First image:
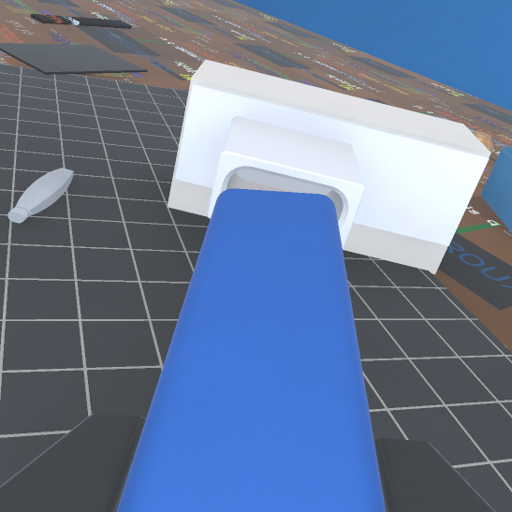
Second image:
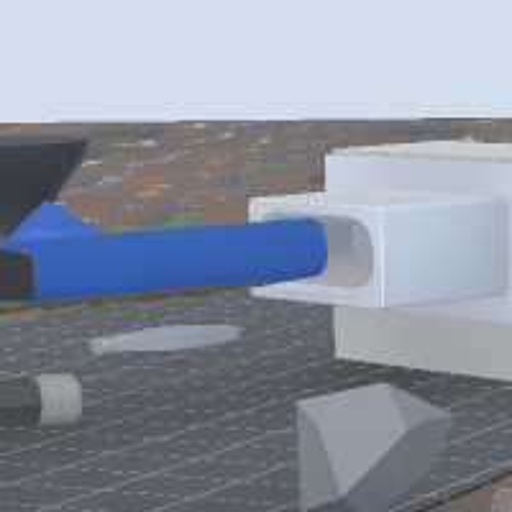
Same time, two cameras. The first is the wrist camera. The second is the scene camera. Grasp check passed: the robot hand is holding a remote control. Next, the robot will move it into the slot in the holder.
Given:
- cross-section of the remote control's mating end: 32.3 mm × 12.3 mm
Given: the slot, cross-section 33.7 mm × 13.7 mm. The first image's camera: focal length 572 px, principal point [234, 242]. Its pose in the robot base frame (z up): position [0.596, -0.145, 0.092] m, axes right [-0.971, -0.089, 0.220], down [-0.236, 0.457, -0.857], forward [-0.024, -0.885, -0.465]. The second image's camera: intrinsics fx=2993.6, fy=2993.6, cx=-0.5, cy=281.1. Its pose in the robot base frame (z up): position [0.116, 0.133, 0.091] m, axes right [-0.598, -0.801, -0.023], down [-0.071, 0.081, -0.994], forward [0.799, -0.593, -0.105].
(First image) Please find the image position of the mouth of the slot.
[284, 202]
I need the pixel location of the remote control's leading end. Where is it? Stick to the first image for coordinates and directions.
[275, 212]
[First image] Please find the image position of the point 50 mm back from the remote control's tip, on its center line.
[267, 315]
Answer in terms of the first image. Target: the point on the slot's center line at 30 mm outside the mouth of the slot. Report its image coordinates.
[282, 252]
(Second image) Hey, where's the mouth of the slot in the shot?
[313, 253]
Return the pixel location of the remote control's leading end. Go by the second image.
[276, 254]
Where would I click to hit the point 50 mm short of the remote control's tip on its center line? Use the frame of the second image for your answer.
[88, 269]
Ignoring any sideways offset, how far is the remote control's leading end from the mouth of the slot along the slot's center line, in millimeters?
8 mm
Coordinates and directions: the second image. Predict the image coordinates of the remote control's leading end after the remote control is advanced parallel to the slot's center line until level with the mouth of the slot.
[305, 251]
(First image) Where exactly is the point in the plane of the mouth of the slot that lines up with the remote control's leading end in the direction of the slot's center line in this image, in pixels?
[275, 200]
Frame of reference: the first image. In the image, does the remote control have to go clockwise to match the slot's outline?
Yes.
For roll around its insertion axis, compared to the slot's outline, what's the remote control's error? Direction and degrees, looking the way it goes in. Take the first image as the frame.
Counterclockwise 11°
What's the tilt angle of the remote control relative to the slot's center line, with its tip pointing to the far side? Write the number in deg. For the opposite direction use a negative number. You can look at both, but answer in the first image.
1
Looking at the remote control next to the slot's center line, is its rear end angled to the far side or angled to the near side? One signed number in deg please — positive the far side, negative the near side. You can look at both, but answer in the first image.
-1
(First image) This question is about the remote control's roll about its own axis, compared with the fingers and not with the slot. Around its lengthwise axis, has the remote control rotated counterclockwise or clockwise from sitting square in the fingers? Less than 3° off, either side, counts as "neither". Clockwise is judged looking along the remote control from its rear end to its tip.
neither
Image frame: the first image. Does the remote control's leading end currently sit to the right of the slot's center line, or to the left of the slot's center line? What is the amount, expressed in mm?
Left, 2 mm
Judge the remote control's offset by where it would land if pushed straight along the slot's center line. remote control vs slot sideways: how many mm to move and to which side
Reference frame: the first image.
2 mm, right
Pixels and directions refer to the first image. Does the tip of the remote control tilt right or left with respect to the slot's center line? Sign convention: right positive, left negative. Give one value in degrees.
0
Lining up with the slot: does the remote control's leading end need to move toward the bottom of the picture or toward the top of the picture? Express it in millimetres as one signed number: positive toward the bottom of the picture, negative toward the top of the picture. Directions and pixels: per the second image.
1
